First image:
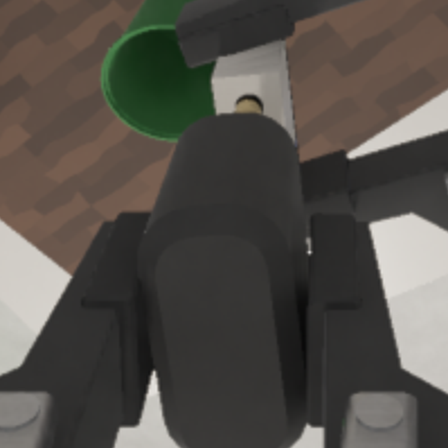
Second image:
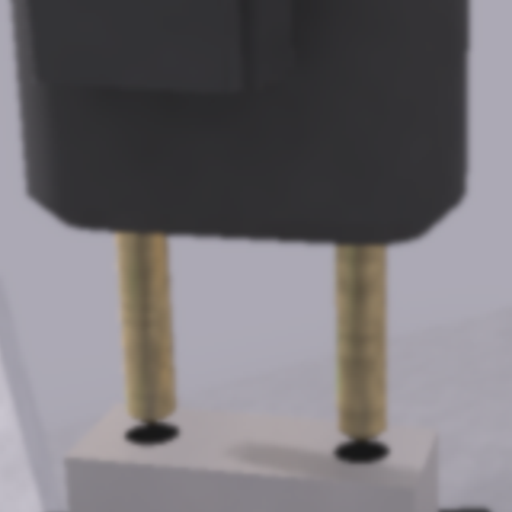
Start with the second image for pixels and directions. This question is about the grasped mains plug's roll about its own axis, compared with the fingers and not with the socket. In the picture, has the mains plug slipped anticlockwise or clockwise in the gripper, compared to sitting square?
anticlockwise
